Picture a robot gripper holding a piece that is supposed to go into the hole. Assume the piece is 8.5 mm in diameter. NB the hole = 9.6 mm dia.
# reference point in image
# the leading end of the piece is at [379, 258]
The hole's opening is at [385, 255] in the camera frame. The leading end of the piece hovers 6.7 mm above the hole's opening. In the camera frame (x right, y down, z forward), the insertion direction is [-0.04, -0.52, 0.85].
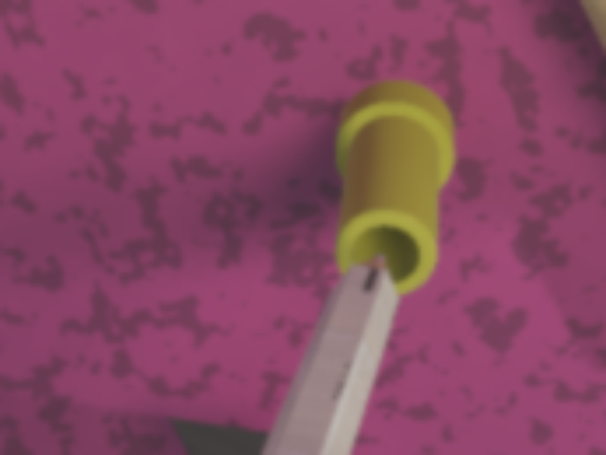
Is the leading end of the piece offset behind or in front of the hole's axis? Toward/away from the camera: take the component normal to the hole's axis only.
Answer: in front

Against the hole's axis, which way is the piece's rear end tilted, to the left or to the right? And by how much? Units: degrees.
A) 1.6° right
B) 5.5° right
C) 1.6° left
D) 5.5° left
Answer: D

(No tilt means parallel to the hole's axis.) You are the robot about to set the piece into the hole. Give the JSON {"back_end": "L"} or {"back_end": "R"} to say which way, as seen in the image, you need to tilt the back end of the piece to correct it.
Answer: {"back_end": "R"}

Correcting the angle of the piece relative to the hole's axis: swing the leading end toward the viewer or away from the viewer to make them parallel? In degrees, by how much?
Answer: 9.8° toward

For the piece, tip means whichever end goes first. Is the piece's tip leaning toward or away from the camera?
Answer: It's leaning away from the camera.

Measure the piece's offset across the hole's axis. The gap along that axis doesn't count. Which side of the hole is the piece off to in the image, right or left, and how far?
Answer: Left, 0.8 mm

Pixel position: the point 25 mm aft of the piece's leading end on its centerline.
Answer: [351, 331]

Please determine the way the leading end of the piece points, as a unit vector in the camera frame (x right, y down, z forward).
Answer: [0.03, -0.36, 0.93]

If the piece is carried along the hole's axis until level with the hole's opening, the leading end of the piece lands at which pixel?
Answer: [381, 232]
